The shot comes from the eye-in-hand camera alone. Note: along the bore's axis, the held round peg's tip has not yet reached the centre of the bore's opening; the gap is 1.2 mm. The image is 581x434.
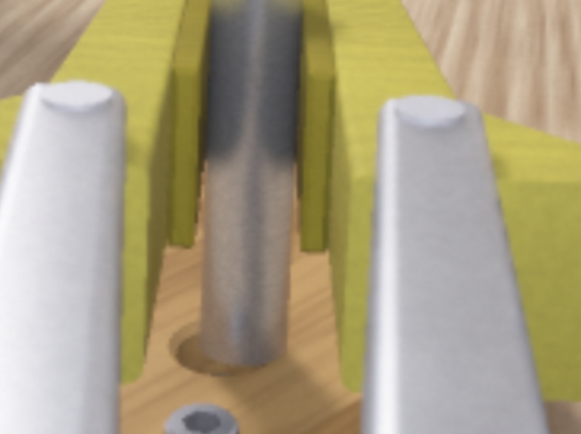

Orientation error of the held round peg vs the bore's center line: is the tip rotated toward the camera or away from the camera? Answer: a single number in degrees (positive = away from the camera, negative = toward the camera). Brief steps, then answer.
If it were straight, the held round peg would be seen about 59° from end-on
It's seen about 62° from end-on
Its back end leans 62 - 59 = 3° away from the camera, so its tip points toward the camera
=> -3

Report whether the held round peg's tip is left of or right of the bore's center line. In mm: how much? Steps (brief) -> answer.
Tip at (243, 343), bore at (222, 346)
Gap along the axis ≈ 1.2 mm
Pushed straight in, it lands at (242, 354)
Its miss has a component of 20.8 px right
Scale that way ≈ 10.6 px/mm
Offset = 20.8 / 10.6 = 2.0 mm
=> 2.0 mm right

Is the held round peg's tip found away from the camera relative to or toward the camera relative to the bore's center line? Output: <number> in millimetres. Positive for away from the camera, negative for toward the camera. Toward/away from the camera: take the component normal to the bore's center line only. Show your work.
Tip at (243, 343), bore at (222, 346)
Gap along the axis ≈ 1.2 mm
Pushed straight in, it lands at (242, 354)
Its miss has a component of 7.8 px toward the camera
Scale that way ≈ 5.76 px/mm
Offset = 7.8 / 5.76 = 1.4 mm
=> -1.4
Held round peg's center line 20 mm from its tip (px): (251, 140)
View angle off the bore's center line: 59 degrees
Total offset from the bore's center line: 2.4 mm
